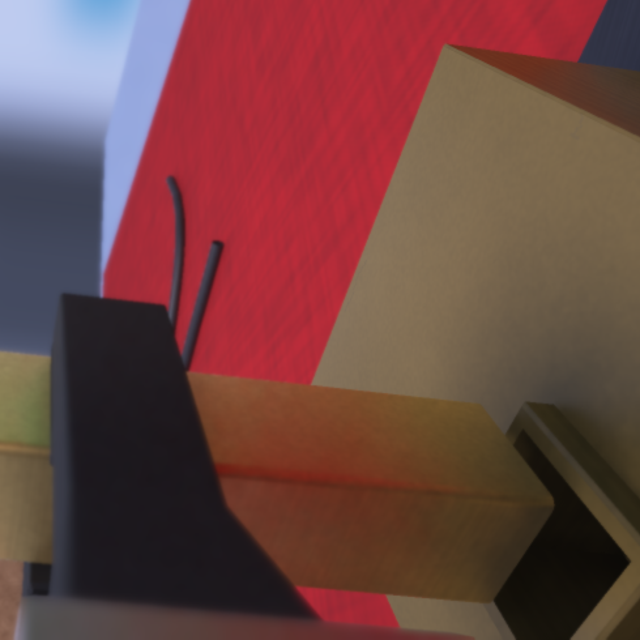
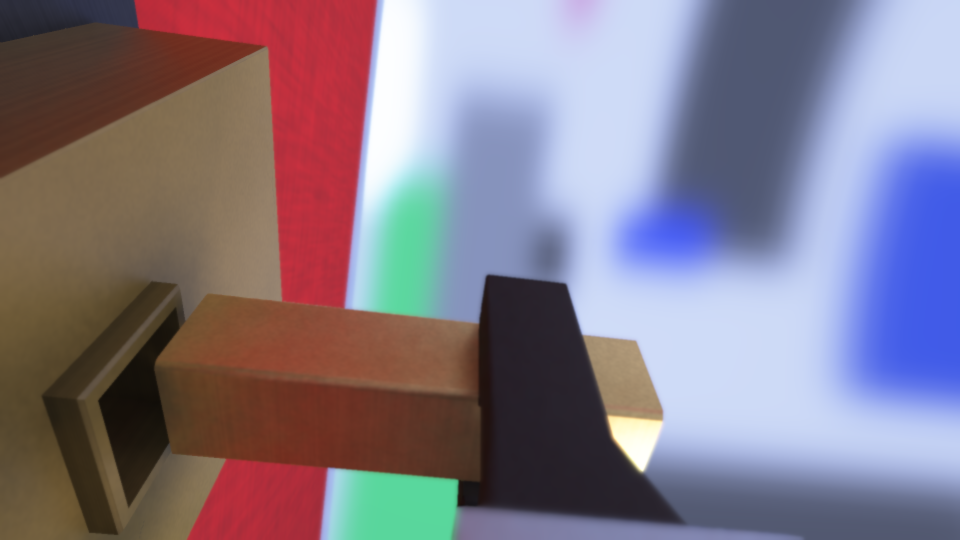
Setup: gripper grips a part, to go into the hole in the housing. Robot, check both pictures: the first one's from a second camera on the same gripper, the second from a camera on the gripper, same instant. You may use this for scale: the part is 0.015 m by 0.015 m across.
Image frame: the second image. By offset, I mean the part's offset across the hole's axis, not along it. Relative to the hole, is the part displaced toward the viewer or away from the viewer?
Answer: Away from the viewer

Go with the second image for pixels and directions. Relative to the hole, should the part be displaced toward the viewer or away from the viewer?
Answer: Toward the viewer

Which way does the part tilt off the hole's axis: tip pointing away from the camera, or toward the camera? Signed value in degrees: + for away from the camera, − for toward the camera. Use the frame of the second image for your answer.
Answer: 0

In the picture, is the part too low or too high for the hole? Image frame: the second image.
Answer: It's too high in the picture.
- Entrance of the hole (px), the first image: (530, 548)
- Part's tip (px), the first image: (481, 500)
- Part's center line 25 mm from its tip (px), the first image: (249, 476)
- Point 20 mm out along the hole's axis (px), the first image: (333, 529)
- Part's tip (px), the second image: (192, 370)
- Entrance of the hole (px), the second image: (153, 403)
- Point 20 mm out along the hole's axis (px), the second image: (324, 419)
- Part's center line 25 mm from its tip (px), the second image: (388, 390)
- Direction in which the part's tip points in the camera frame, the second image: [-0.99, -0.11, -0.07]
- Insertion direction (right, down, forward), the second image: [-0.99, -0.11, -0.07]
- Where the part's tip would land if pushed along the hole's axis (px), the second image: (177, 369)
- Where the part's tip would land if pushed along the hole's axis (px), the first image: (498, 501)
